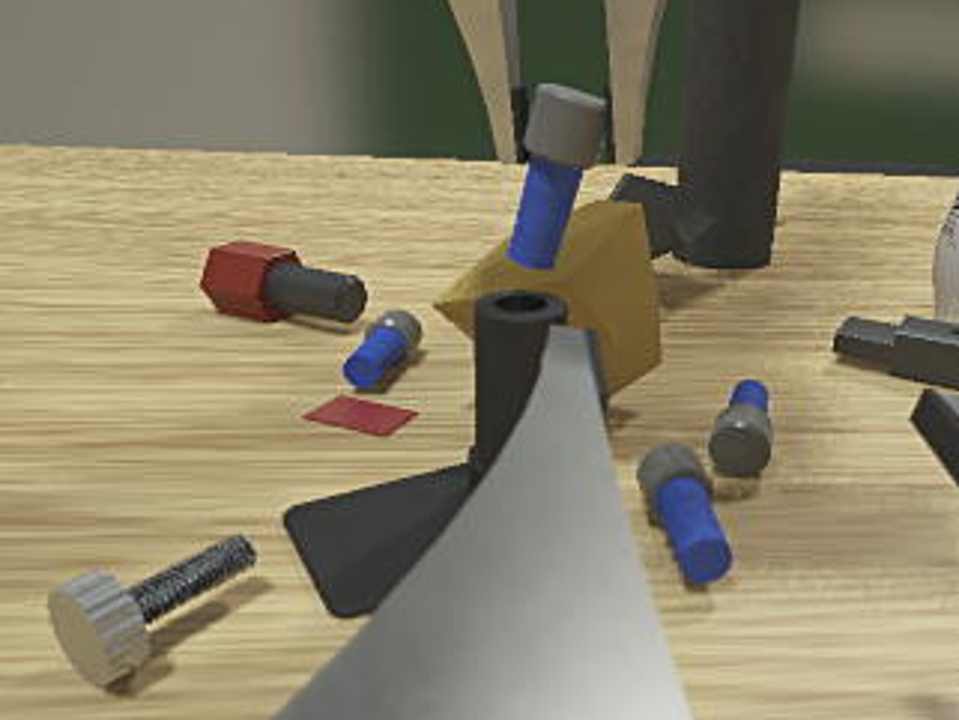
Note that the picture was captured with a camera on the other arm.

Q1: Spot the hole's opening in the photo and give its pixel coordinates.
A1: (521, 303)
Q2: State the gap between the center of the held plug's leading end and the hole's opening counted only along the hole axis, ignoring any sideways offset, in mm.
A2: 9 mm
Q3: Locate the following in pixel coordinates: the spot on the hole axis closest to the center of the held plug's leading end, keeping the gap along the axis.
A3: (521, 267)
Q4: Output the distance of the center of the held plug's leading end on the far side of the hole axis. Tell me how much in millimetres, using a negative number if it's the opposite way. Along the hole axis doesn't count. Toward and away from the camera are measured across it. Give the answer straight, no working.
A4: 6
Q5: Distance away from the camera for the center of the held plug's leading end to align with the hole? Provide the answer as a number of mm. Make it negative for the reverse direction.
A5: -6
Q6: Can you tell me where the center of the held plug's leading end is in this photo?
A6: (530, 260)
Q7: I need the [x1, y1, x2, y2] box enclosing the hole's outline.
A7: [493, 295, 548, 312]
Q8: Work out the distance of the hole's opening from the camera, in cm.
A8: 19.3 cm
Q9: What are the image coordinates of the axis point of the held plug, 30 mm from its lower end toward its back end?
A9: (566, 133)
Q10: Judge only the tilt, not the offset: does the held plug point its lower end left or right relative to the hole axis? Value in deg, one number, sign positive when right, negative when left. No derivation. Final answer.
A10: -14
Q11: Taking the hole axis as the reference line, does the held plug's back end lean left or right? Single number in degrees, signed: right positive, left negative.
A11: 14
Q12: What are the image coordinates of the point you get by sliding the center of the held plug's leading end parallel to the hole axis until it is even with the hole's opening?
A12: (530, 296)
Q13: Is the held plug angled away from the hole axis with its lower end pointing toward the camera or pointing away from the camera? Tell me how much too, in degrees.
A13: away, 2 degrees
